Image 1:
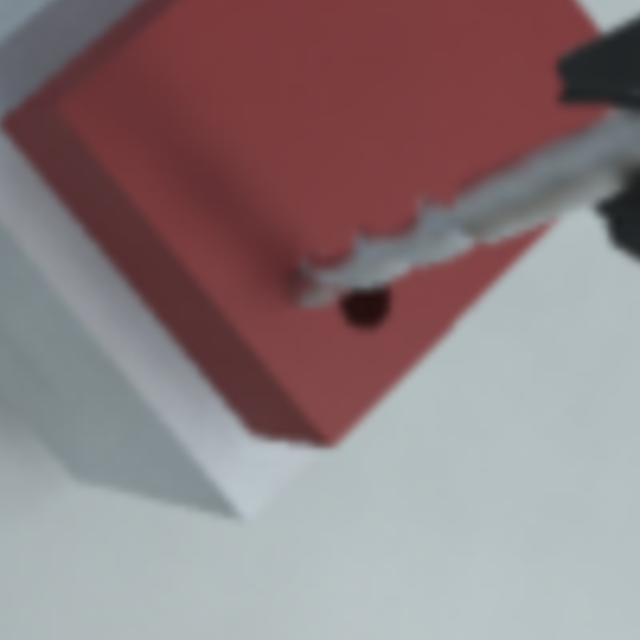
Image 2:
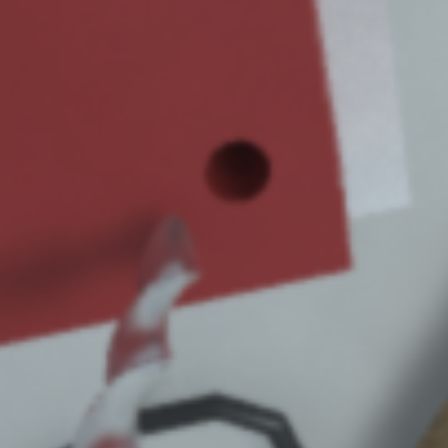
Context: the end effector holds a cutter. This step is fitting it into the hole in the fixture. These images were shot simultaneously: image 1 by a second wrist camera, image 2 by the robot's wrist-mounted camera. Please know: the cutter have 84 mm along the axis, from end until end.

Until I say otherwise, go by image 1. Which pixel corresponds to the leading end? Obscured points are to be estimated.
(301, 283)

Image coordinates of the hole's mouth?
(365, 300)

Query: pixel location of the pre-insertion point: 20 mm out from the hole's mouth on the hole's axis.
(450, 299)

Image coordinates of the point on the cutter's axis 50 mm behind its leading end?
(500, 200)

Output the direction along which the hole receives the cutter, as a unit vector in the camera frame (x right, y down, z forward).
[-0.42, 0.14, 0.90]

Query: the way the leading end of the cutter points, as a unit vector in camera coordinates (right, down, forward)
[-0.36, 0.27, 0.89]

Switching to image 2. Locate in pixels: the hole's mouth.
(237, 172)

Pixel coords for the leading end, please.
(179, 241)

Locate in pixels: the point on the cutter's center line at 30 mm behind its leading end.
(121, 410)

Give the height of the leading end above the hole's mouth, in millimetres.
2 mm

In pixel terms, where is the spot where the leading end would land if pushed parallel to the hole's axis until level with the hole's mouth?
(179, 233)

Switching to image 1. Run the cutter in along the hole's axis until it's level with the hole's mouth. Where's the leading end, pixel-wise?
(295, 283)

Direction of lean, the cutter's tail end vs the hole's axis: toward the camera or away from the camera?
toward

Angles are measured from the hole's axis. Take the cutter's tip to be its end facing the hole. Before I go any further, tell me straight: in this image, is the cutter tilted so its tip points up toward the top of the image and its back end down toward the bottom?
No

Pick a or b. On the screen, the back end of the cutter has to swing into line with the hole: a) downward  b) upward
a

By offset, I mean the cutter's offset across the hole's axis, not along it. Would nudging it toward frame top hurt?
Yes

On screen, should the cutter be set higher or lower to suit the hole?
lower

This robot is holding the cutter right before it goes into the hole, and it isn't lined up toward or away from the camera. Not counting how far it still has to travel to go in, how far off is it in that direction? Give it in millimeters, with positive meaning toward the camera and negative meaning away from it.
+8 mm

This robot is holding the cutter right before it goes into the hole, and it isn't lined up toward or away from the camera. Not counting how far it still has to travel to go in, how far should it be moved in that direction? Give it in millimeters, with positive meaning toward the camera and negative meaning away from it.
-8 mm
